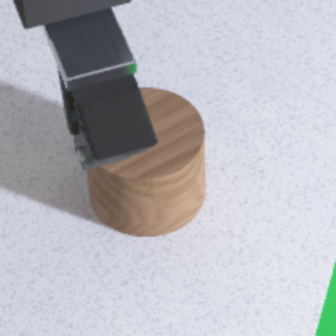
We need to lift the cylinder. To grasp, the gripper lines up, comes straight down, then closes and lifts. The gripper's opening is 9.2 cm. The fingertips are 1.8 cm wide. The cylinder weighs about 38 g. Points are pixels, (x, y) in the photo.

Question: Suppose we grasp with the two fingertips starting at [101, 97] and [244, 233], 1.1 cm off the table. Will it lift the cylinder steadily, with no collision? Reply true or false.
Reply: true
